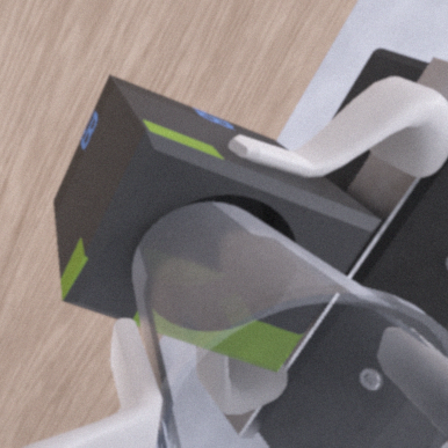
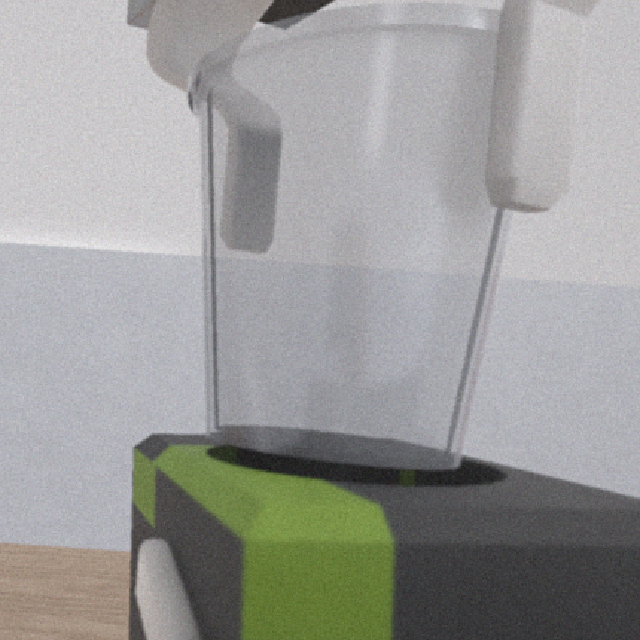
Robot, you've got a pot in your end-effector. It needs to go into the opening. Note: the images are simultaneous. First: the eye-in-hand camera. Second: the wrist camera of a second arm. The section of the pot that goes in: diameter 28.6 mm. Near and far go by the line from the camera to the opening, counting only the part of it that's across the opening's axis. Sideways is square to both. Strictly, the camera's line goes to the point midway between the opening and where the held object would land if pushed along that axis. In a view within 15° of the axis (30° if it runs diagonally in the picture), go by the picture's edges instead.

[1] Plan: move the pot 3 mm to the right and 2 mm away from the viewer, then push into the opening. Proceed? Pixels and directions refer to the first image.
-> Not yet. Swing the pot's rear end 2.7° to the left and 2.1° away from the viewer, pivoting on its tip. Then make that move, and push it straight in.
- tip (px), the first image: (202, 267)
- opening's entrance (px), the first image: (217, 266)
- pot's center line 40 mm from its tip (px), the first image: (296, 408)
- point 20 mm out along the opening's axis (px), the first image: (254, 327)
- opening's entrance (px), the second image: (345, 460)
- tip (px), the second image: (325, 447)
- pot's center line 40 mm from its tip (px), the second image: (354, 121)
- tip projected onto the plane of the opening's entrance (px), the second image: (324, 455)
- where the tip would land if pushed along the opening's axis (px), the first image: (201, 265)

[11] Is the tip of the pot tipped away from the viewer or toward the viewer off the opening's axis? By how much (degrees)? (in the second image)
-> toward, 1.5°
